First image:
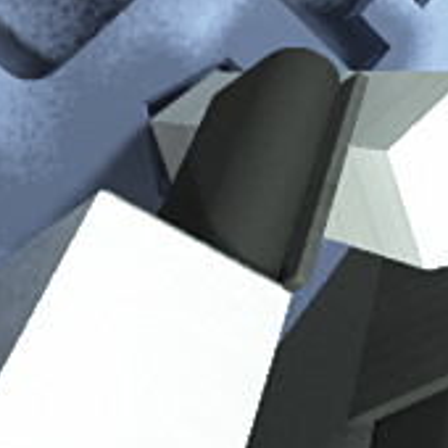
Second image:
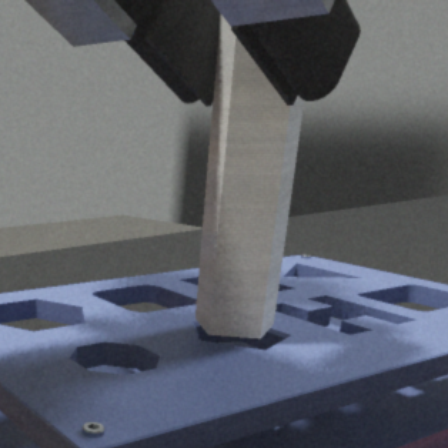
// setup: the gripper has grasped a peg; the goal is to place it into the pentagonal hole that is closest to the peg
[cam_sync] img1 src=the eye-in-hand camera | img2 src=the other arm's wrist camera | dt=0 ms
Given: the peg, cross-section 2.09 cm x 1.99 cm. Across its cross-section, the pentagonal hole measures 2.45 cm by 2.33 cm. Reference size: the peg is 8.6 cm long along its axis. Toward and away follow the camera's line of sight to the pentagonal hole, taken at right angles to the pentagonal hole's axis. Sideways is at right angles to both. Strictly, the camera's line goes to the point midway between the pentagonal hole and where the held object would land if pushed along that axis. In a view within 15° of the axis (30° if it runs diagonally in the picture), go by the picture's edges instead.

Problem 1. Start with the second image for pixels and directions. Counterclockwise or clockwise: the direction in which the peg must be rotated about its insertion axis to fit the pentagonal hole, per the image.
clockwise
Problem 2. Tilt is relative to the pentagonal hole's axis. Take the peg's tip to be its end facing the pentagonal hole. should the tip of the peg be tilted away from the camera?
no
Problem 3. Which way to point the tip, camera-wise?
Toward the camera.
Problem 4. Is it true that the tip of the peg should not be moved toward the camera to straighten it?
No
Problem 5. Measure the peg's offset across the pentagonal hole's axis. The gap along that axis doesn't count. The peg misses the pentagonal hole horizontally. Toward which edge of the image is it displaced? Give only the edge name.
left
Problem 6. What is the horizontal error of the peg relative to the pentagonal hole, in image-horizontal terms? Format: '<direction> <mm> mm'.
left 1 mm
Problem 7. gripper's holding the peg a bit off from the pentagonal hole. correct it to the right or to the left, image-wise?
to the right
